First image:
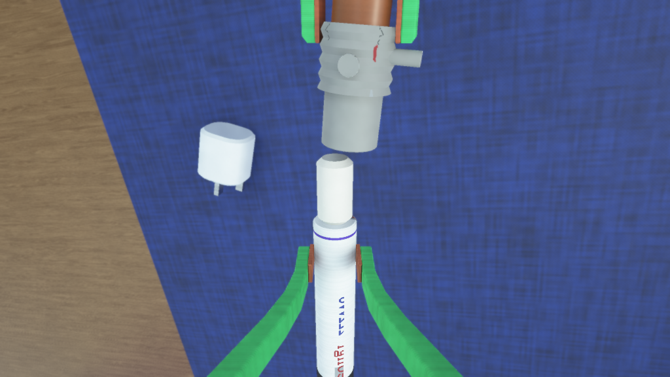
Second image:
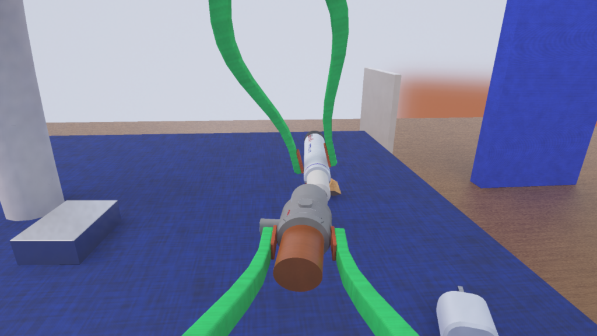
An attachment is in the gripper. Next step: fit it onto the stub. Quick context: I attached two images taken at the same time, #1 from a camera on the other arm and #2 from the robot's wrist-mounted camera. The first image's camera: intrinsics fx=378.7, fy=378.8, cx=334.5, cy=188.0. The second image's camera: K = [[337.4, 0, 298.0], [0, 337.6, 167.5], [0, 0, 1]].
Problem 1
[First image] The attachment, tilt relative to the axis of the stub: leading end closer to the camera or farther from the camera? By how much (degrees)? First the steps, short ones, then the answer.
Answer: If it were straight, the attachment would be seen about 74° from end-on
It's seen about 73° from end-on
Its back end leans 74 - 73 = 1° closer to the camera, so its leading end points farther from the camera
Final answer: farther, 1°

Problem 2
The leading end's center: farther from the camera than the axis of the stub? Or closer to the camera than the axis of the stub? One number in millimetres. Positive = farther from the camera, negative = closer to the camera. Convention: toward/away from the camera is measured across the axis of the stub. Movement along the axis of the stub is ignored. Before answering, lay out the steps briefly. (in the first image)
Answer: The first image: leading end at [349, 143], stub at [334, 157]
The second image: leading end at [309, 200], stub at [318, 196]
Let g be the gap along the axis, d the offset away from the first image's camera, and s the offset to the right in the first image
s ≈ 5.1 mm
In the first image it looks 4.8 mm out along the axis: 0.95 g + 0.31 d - 0.01 s = 4.8
In the second image it looks 1.8 mm out along the axis: 0.43 g + 0.89 d + 0.12 s = 1.8
Solving: g = 5.5 mm, d = -1.3 mm
Final answer: -1.3
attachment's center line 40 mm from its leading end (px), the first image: [360, 20]
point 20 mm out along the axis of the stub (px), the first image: [334, 101]
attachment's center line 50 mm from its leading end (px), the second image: [300, 255]
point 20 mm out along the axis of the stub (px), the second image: [320, 213]
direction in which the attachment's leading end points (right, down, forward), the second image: [0.10, -0.36, 0.93]
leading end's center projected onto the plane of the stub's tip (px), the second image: [309, 195]
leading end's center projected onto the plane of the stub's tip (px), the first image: [348, 158]
